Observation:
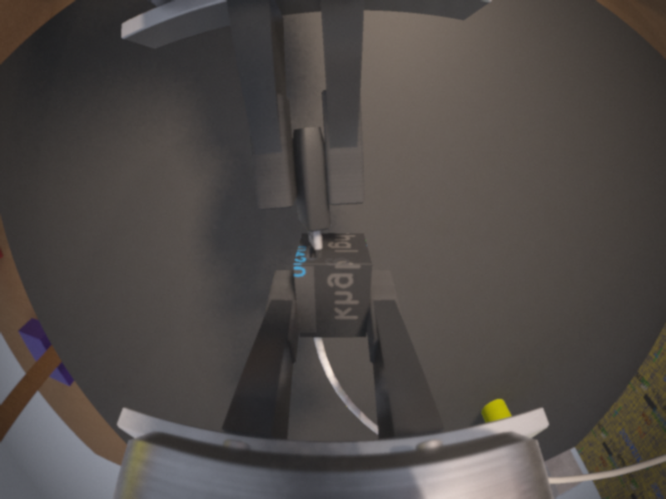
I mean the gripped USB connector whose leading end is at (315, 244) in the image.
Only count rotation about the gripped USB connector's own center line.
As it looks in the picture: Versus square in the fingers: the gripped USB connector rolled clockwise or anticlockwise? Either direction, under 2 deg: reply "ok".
anticlockwise
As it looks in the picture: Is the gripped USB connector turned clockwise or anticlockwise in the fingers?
anticlockwise
